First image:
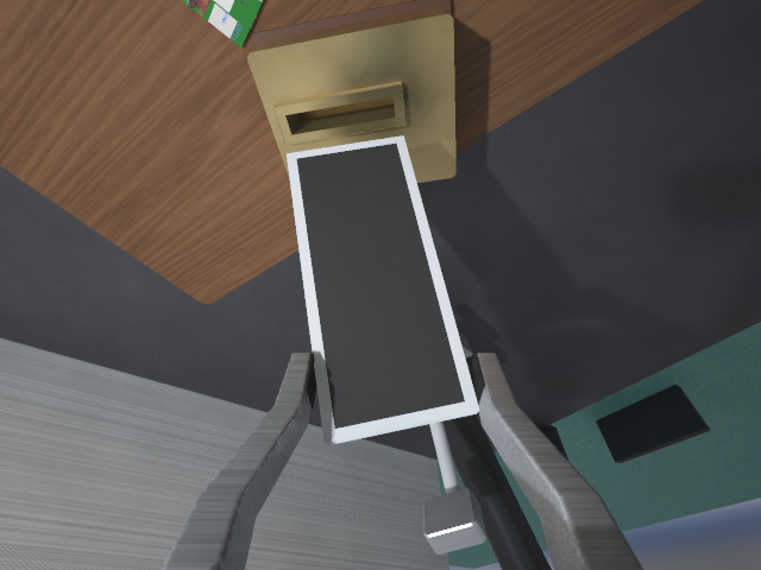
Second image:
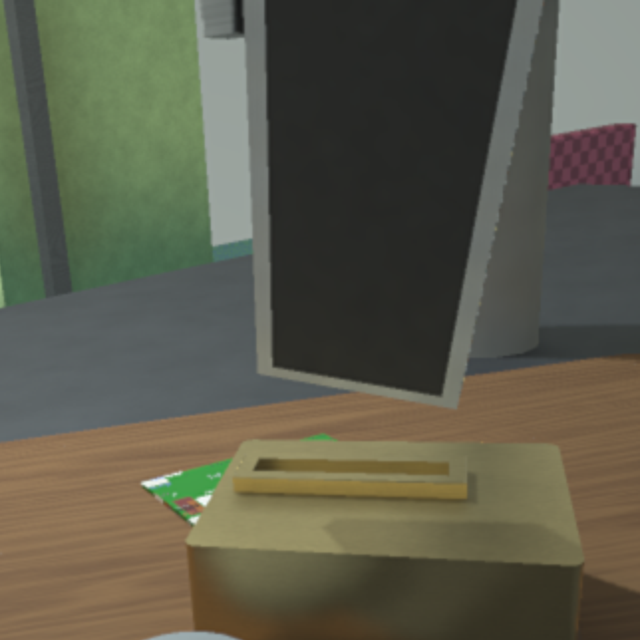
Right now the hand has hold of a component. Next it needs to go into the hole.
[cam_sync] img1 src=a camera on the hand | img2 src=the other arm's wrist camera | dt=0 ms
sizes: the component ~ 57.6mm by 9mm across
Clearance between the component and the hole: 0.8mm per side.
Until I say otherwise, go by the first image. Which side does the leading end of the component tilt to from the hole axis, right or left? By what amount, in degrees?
left, 18 degrees

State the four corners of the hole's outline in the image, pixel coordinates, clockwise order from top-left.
(285, 115), (393, 96), (395, 117), (291, 135)

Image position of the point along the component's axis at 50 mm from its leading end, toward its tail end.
(364, 237)

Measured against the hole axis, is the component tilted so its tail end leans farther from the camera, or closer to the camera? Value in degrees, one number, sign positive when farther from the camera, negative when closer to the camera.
24

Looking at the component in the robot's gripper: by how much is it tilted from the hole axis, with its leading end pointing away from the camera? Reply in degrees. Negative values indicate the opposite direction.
-24

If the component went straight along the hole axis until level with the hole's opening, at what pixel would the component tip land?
(349, 128)

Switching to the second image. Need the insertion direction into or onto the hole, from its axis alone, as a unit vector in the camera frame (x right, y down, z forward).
[0.11, 0.92, 0.38]

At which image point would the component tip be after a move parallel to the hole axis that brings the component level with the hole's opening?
(358, 475)

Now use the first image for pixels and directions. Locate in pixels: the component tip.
(346, 149)

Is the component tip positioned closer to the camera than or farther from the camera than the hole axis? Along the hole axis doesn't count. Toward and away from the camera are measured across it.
farther

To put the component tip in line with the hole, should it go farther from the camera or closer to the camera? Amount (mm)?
closer, 4.9 mm

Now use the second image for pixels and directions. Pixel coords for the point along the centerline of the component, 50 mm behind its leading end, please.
(368, 245)

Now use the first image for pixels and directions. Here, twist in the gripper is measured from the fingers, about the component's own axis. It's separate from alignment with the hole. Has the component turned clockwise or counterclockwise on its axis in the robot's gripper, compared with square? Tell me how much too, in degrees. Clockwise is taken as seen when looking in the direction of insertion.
0 degrees

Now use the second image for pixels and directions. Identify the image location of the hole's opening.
(349, 466)

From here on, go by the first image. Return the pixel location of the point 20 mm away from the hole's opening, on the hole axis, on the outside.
(337, 129)

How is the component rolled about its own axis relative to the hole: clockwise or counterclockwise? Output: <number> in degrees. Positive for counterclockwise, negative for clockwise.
-6

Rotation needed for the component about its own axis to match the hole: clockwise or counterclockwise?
counterclockwise

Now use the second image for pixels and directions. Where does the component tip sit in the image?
(357, 382)

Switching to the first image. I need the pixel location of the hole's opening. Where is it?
(340, 116)

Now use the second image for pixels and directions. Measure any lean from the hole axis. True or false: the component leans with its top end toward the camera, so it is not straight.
True

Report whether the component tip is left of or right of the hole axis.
right

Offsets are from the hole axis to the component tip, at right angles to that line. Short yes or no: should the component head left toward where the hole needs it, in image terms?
Yes
